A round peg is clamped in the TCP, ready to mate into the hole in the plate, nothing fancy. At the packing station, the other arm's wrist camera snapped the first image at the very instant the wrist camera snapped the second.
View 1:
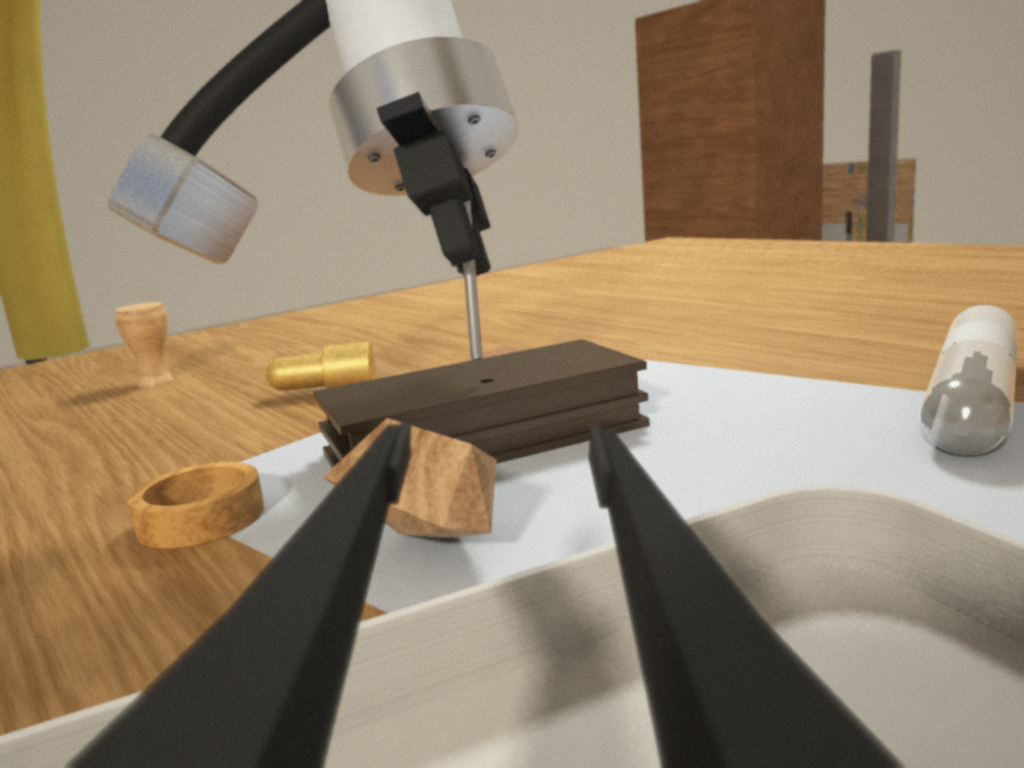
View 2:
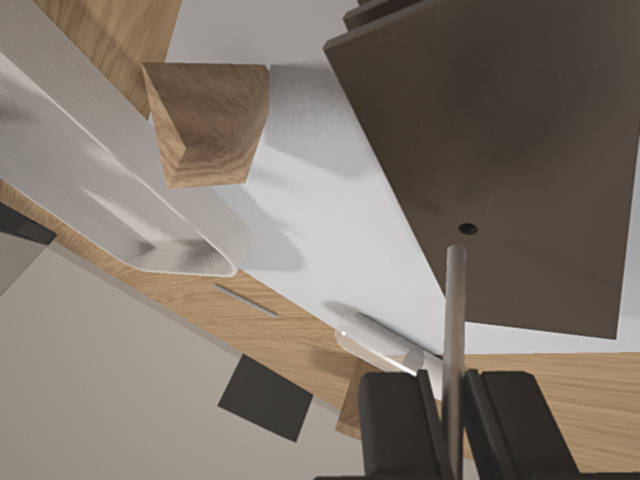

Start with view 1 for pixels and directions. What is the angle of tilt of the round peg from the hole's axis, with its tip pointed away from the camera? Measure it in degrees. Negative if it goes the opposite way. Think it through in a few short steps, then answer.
If it were straight, the round peg would be seen about 76° from end-on
It's seen about 84° from end-on
Its back end leans 84 - 76 = 8° away from the camera, so its tip points toward the camera
So: -8

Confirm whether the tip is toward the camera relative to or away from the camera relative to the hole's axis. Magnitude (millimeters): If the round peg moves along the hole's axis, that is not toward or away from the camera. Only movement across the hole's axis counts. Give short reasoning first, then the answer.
View 1: tip at (476, 359), hole at (486, 380)
View 2: tip at (456, 247), hole at (468, 229)
Let g be the gap along the axis, d the offset away from view 1's camera, and s the offset to the right in view 1
s ≈ -3.2 mm
In view 1 it looks 9.0 mm out along the axis: 0.96 g + 0.27 d = 9.0
In view 2 it looks -2.1 mm across the axis (right is positive): 1.0 d - 0.03 s = -2.1
Solving: g = 10.0 mm, d = -2.2 mm
So: toward, 2.2 mm
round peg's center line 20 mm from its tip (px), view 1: (472, 310)
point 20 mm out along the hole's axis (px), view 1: (481, 333)
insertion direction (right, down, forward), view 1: [0.09, 0.96, 0.27]
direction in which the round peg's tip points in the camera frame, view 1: [0.07, 0.99, 0.13]
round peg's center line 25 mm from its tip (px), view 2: (454, 329)
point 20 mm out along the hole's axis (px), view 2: (457, 284)
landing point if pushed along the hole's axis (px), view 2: (462, 221)
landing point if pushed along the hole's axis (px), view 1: (479, 383)

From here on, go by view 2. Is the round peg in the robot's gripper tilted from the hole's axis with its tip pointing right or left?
left

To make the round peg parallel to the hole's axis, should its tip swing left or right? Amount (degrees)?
right, 8°

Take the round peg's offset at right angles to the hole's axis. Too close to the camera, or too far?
Too close.
